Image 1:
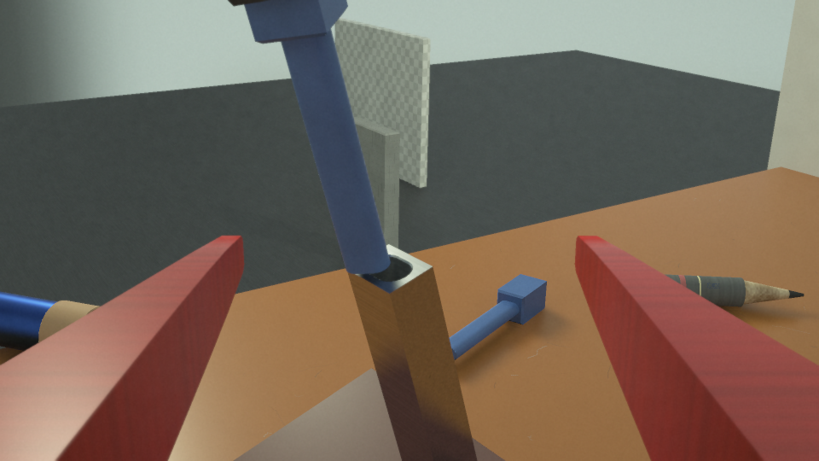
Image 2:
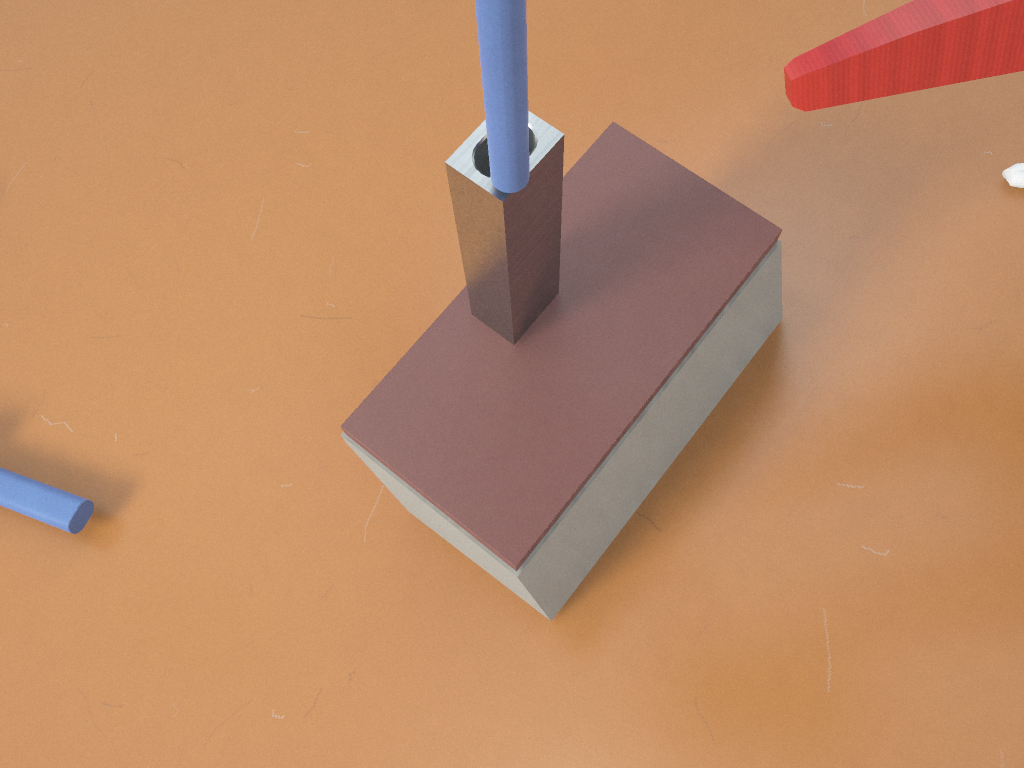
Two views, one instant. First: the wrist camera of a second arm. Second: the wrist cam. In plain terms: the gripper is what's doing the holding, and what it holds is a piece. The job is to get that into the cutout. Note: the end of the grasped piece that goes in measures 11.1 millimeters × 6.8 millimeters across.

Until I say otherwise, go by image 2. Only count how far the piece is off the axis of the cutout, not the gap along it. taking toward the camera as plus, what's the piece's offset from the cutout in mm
+4.8 mm
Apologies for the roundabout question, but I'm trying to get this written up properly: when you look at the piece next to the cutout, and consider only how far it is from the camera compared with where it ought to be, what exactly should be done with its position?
Move it farther from the camera
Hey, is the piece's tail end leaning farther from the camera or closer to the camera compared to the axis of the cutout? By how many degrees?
0 degrees
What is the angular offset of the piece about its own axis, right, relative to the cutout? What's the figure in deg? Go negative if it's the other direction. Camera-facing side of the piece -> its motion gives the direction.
+39
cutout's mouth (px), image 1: (389, 267)
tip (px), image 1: (368, 266)
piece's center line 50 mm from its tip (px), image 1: (316, 73)
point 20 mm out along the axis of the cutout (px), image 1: (370, 196)
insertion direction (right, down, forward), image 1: [0.20, 0.84, 0.50]
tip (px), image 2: (510, 166)
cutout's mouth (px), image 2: (504, 148)
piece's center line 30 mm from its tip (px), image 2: (503, 50)
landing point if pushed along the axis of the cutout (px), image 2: (510, 170)
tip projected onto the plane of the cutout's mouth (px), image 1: (369, 271)
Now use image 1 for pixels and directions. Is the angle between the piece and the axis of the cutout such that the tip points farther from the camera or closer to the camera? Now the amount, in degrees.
0 degrees
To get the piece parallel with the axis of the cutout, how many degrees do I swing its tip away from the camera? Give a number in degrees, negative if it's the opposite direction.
0
